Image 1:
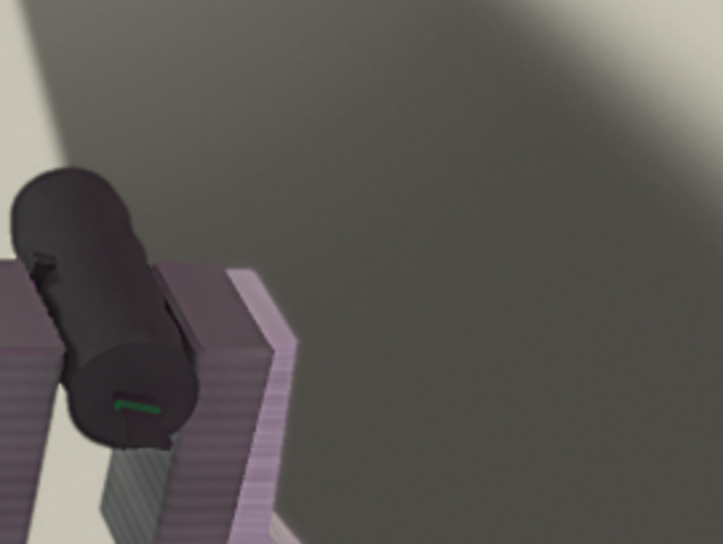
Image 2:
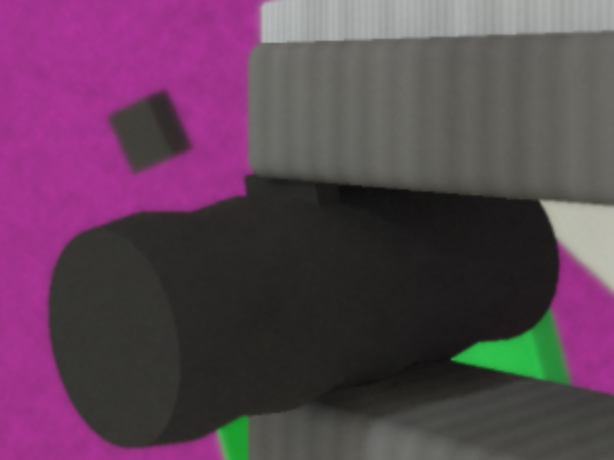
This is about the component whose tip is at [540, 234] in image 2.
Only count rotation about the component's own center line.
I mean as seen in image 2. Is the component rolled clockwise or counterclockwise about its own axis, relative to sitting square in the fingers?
counterclockwise

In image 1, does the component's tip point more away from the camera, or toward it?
toward

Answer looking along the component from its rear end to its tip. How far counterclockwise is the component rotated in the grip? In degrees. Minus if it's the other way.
9

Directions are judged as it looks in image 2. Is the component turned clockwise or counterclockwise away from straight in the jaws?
counterclockwise
